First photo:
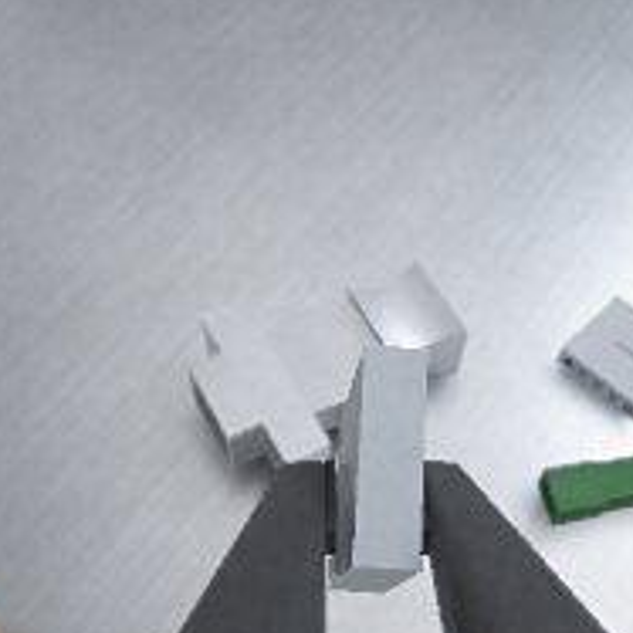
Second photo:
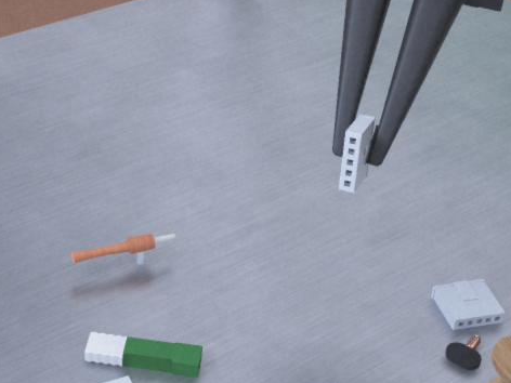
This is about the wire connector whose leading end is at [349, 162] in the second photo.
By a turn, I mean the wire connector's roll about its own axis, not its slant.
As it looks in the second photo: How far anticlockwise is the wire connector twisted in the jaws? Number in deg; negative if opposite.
+4

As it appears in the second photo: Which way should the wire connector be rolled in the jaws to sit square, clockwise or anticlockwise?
clockwise

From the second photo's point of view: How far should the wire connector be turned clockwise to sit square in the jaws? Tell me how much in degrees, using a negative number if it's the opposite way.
+4

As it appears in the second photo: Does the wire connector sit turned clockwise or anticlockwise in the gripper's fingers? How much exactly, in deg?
4 degrees anticlockwise
